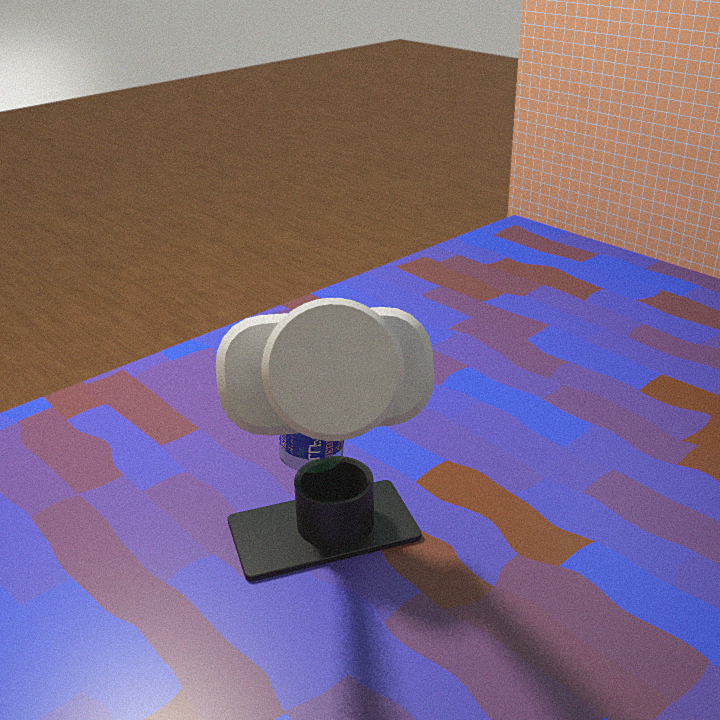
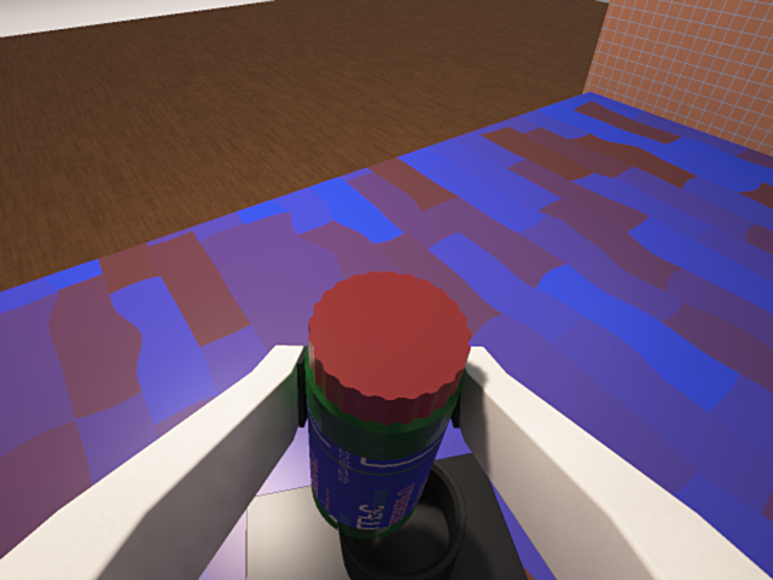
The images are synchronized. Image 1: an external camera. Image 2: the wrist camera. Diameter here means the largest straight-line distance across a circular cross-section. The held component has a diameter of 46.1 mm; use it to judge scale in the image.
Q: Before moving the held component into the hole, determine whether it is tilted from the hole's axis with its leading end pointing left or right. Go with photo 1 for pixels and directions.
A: Left
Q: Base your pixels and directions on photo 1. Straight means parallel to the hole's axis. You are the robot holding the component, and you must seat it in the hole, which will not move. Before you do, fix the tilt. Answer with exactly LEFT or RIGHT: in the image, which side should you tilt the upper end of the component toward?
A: LEFT
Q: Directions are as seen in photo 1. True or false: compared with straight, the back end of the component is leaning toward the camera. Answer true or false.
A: true
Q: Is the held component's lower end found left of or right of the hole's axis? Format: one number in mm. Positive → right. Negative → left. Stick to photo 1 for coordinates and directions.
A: -15.6
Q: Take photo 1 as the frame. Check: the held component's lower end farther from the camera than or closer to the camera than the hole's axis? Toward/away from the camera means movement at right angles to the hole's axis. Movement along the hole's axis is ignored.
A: Farther
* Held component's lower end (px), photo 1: [310, 454]
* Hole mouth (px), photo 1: [333, 478]
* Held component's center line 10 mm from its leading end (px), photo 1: [311, 443]
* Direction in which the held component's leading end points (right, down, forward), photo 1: [-0.07, 0.85, 0.52]
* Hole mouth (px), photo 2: [401, 508]
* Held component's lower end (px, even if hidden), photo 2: [366, 480]
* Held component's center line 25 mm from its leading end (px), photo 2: [370, 453]
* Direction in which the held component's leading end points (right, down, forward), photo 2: [-0.09, 0.71, 0.69]
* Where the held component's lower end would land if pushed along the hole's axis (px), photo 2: [367, 500]
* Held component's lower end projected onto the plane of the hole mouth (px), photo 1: [312, 477]
